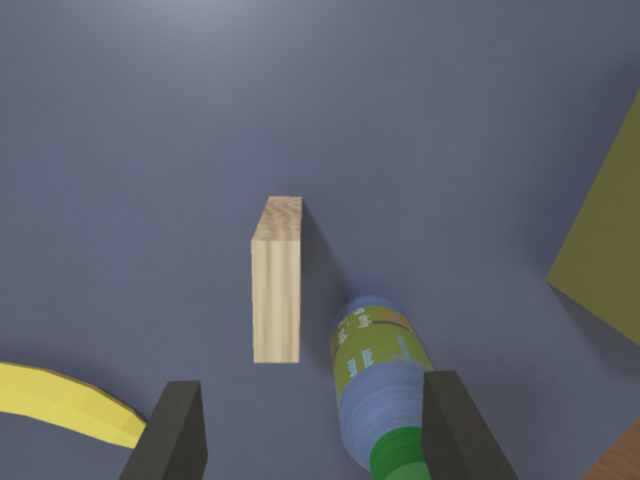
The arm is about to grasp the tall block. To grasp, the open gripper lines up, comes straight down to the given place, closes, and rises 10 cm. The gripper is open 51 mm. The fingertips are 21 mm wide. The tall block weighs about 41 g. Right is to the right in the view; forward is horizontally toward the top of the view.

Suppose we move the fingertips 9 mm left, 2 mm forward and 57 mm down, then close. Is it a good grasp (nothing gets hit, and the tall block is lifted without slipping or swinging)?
No

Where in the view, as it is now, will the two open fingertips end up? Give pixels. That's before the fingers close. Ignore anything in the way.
(212, 310) and (356, 305)
